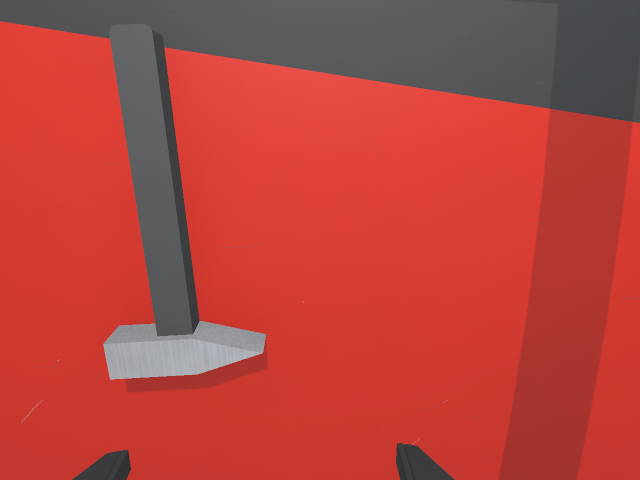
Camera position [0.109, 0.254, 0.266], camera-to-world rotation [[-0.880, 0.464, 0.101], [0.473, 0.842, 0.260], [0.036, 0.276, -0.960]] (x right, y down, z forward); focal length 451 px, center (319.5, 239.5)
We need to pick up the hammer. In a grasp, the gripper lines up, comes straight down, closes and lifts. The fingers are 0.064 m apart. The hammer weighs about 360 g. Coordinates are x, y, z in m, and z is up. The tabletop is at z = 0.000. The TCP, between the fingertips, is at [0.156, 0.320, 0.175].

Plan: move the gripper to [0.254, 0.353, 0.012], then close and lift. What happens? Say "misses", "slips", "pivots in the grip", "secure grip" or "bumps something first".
bumps something first

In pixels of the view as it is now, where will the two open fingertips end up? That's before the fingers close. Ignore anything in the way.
[124, 369] and [227, 367]

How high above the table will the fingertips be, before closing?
0.012 m
